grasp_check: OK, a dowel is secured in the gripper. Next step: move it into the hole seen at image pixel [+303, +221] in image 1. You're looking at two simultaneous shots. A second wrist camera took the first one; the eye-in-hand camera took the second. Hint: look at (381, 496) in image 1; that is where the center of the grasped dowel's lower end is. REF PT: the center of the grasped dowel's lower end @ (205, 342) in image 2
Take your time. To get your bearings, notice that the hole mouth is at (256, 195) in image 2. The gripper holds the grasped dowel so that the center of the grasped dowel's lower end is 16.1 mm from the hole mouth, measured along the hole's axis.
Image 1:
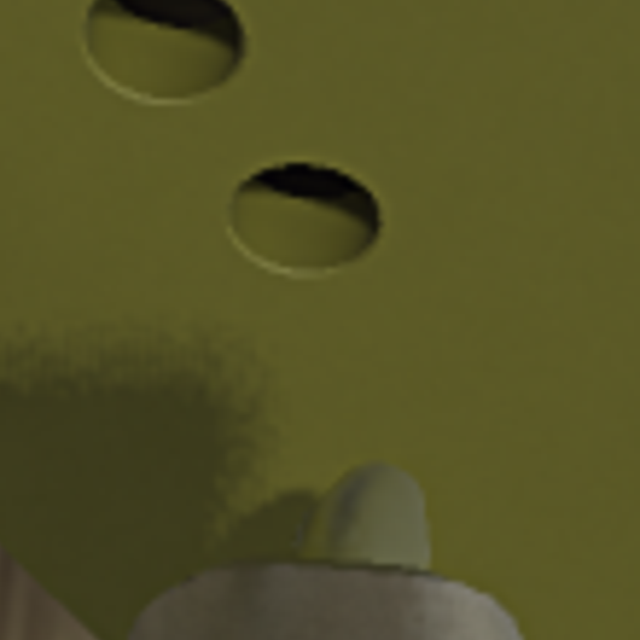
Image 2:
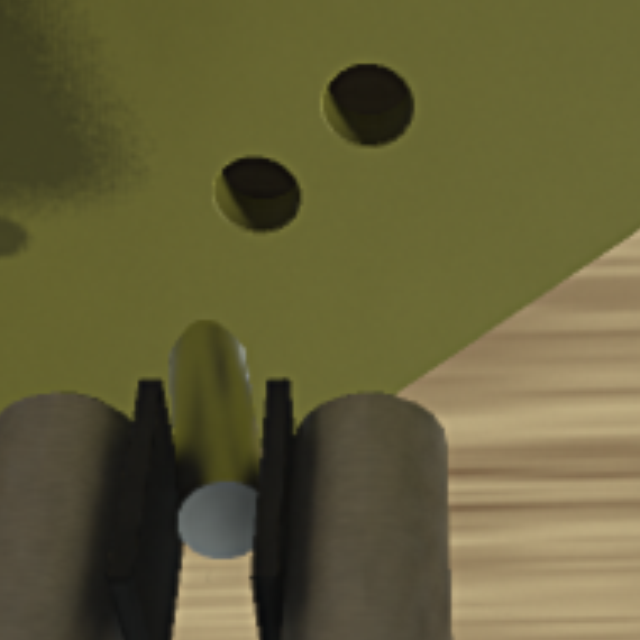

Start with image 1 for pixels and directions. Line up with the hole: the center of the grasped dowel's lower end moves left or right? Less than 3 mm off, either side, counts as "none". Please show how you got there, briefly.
Tip at (381, 496), hole at (303, 221)
Gap along the axis ≈ 16.1 mm
Pushed straight in, it lands at (397, 289)
Its miss has a component of 100.4 px right
Scale that way ≈ 16.92 px/mm
Offset = 100.4 / 16.92 = 5.9 mm
Answer: left
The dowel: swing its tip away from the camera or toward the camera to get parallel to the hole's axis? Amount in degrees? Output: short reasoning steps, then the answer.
If it were straight, the dowel would be seen about 51° from end-on
It's seen about 41° from end-on
Its back end leans 51 - 41 = 10° toward the camera, so its tip points away from the camera
Answer: 10° toward
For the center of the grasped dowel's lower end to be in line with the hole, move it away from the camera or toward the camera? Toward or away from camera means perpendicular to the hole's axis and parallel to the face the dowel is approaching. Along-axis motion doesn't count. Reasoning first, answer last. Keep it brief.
Image 1: tip at (381, 496), hole at (303, 221)
Image 2: tip at (205, 342), hole at (256, 195)
Let g be the gap along the axis, d the offset away from image 1's camera, and s the offset to the right in image 1
s ≈ 5.9 mm
In image 1 it looks 14.8 mm out along the axis: 0.71 g + 0.71 d - 0.02 s = 14.8
In image 2 it looks -2.9 mm across the axis (right is positive): -0.95 d + 0.33 s = -2.9
Solving: g = 15.9 mm, d = 5.1 mm
Answer: toward
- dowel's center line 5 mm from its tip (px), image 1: (361, 553)
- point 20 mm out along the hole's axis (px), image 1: (273, 484)
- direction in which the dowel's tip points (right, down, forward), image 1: [0.31, -0.62, 0.72]
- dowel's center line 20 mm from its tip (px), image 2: (216, 443)
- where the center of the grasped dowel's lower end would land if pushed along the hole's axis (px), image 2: (221, 249)
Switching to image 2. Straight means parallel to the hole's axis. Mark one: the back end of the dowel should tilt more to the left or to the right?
left
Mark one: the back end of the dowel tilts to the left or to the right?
right
